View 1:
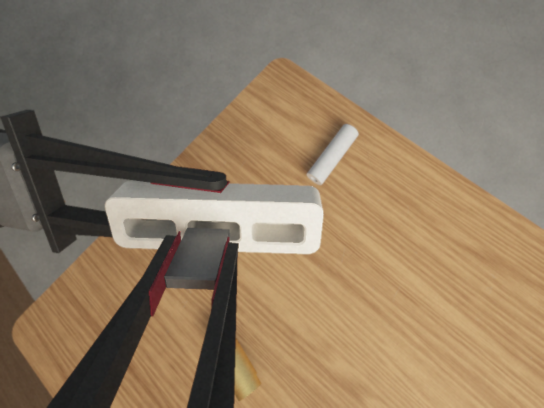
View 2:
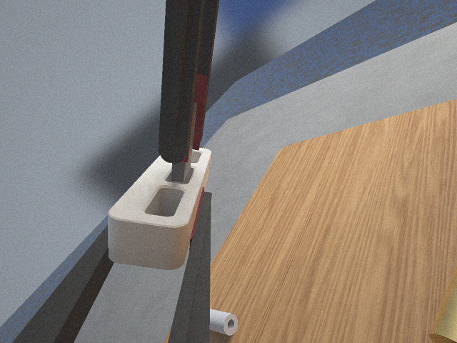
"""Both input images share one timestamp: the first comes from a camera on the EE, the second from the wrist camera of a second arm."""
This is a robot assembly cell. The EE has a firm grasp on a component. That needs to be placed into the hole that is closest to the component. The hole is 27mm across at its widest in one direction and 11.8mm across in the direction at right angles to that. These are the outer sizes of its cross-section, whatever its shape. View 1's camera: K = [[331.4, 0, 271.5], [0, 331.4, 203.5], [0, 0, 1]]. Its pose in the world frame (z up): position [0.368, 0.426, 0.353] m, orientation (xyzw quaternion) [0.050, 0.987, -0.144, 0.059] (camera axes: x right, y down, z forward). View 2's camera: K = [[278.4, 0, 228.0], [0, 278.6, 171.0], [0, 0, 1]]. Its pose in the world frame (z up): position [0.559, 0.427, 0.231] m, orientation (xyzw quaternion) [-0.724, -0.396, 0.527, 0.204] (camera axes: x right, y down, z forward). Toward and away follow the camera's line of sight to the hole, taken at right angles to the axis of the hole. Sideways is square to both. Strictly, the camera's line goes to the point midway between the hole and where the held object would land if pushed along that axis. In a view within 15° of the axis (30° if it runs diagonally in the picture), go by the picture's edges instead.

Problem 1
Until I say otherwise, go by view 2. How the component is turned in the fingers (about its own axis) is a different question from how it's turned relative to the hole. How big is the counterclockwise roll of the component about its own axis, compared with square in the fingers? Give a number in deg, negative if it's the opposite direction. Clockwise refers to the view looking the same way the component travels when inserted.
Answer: 6
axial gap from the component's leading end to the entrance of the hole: 0.2 mm
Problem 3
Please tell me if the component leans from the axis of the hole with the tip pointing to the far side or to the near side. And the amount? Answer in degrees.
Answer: 0 deg
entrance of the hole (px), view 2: (181, 172)
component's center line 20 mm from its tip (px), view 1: (200, 257)
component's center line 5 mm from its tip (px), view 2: (182, 165)
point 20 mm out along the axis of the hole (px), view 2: (184, 137)
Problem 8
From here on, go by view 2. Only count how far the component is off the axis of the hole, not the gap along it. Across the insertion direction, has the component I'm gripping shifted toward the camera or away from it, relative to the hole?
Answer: It has shifted toward the camera.
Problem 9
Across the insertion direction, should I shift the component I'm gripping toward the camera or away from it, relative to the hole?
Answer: I should shift it away from the camera.
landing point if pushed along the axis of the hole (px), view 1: (208, 232)
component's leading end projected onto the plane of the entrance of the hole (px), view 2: (181, 174)
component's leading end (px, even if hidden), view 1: (208, 232)
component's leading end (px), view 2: (181, 174)
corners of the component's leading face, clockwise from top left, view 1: (188, 227), (228, 229), (229, 238), (189, 236)
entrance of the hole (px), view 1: (213, 231)
